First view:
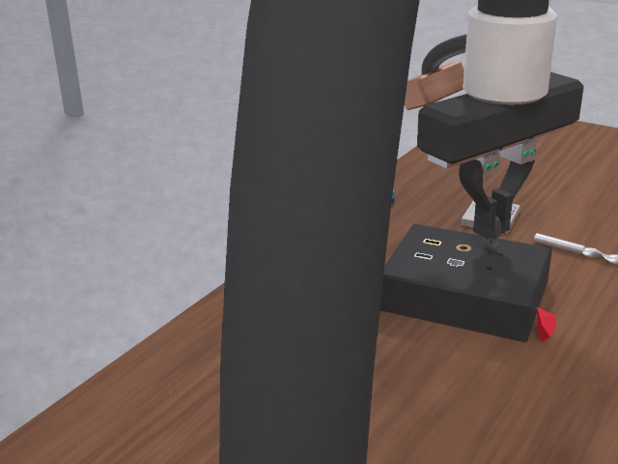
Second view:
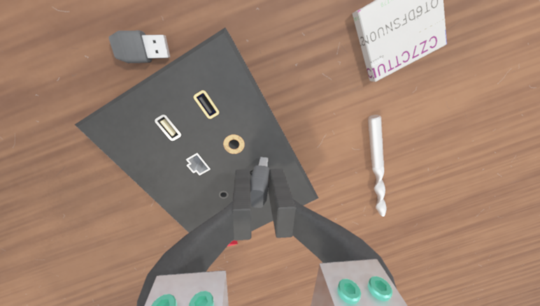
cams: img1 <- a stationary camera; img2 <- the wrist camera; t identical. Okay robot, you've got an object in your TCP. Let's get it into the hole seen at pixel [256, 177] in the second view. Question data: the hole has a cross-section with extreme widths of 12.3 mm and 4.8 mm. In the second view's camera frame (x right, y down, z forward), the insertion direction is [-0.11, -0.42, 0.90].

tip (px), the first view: (490, 243)
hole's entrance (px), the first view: (496, 253)
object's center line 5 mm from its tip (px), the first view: (490, 239)
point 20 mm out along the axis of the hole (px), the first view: (498, 232)
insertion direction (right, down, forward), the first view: [0.02, 0.88, 0.47]
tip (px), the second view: (263, 165)
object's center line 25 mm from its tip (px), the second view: (258, 192)
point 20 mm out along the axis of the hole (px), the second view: (258, 195)
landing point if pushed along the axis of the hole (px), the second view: (263, 162)
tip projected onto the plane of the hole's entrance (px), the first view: (490, 247)
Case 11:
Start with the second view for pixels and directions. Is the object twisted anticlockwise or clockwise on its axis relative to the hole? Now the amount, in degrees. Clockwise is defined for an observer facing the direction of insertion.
clockwise, 31°
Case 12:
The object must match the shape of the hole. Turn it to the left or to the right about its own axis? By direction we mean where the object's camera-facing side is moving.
left
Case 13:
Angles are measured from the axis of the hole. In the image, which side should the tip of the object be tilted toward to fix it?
Left
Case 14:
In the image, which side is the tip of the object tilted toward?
Right
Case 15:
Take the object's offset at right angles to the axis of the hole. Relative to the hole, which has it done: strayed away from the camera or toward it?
toward
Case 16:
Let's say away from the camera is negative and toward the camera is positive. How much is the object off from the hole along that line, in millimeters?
+10.0 mm
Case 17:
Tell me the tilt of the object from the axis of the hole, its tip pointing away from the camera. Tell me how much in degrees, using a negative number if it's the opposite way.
-5
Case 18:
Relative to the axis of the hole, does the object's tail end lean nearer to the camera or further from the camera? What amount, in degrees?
further, 5°
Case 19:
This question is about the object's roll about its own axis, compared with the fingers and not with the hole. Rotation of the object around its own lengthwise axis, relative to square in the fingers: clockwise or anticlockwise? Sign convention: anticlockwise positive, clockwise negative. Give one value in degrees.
1
